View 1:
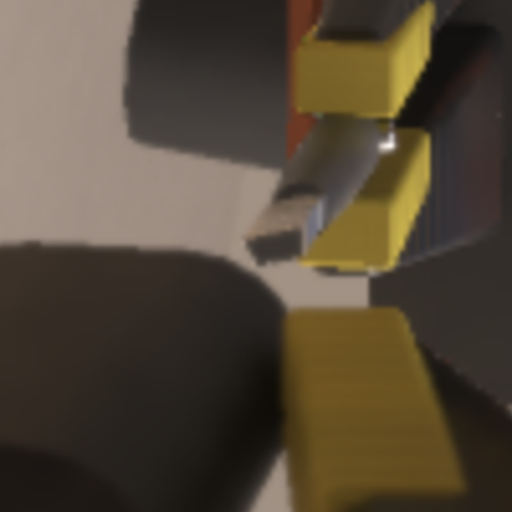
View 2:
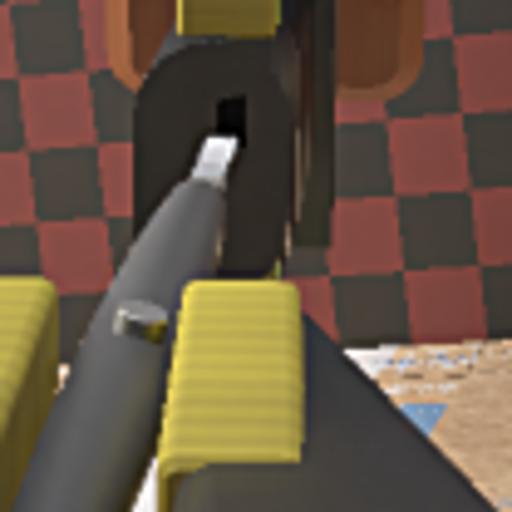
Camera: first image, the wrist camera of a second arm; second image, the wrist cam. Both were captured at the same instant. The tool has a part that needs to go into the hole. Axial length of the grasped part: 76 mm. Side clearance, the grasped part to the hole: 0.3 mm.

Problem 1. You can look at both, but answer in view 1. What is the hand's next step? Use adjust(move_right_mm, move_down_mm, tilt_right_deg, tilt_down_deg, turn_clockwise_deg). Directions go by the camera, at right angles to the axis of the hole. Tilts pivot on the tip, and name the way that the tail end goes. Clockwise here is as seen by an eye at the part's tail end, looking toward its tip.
adjust(-1.3, 0.0, 3, -3, -14)
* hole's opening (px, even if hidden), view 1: (185, 339)
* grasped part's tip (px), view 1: (275, 247)
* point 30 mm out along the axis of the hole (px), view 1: (275, 223)
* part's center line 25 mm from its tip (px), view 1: (316, 187)
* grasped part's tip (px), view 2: (216, 161)
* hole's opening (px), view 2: (231, 121)
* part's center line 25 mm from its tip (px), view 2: (177, 254)
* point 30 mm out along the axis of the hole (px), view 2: (211, 196)
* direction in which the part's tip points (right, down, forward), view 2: [0.05, -0.17, 0.98]
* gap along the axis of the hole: 23 mm
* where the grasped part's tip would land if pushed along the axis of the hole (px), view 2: (231, 107)
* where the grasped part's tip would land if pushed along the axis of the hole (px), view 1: (207, 341)
